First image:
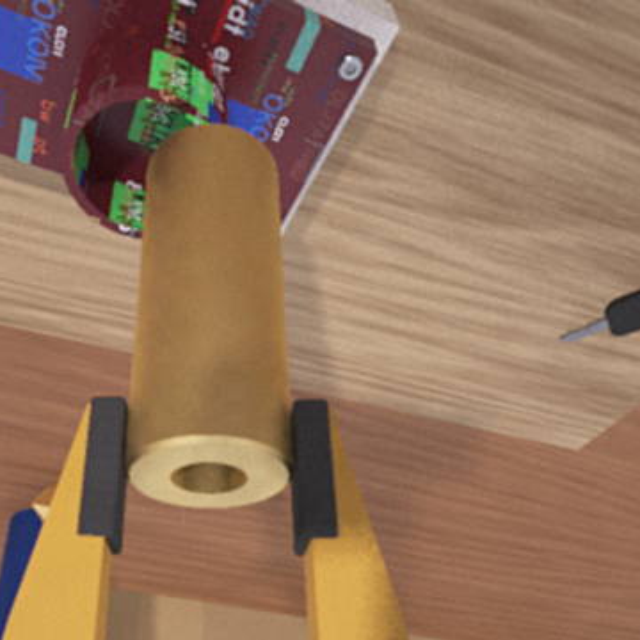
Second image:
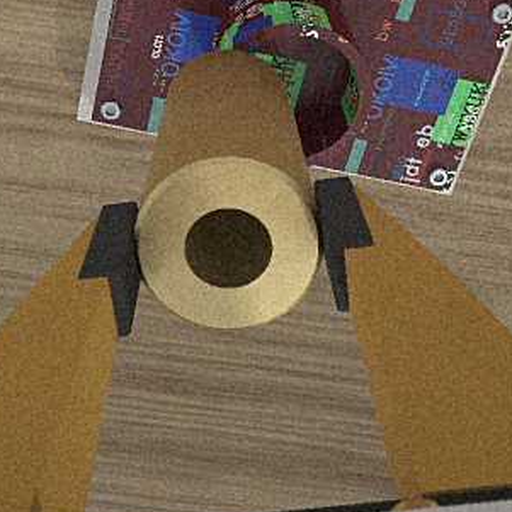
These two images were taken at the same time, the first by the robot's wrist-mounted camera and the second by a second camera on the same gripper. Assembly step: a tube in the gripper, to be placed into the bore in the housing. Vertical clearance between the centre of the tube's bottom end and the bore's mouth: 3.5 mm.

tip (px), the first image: [212, 181]
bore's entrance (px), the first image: [144, 171]
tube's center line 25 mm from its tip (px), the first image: [211, 257]
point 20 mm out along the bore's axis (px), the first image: [139, 220]
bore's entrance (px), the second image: [292, 98]
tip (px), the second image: [227, 110]
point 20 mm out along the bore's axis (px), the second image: [299, 131]
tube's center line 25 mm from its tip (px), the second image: [227, 141]
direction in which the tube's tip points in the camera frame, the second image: [0.01, -0.30, 0.95]
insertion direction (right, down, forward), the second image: [-0.01, -0.43, 0.90]
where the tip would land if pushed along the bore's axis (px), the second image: [227, 105]
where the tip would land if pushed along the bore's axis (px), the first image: [212, 173]

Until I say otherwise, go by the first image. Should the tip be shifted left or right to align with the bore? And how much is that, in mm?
17.2 mm left

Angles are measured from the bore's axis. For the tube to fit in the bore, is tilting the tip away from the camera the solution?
Yes
